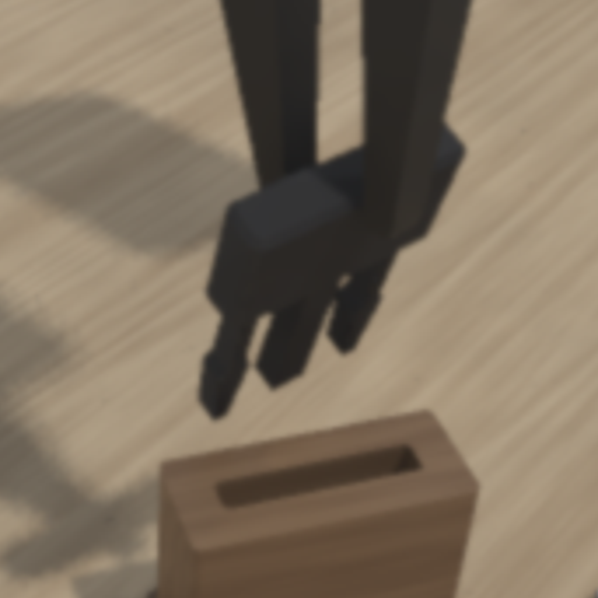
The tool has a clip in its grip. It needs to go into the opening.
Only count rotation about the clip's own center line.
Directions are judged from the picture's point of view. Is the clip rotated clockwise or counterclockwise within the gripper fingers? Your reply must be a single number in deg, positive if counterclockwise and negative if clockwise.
-19
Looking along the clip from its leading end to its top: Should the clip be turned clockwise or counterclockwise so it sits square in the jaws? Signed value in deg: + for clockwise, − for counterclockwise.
19
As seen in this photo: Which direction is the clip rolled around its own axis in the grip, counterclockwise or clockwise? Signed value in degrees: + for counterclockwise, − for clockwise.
-19
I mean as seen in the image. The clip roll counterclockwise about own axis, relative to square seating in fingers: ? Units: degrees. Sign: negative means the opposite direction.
-19
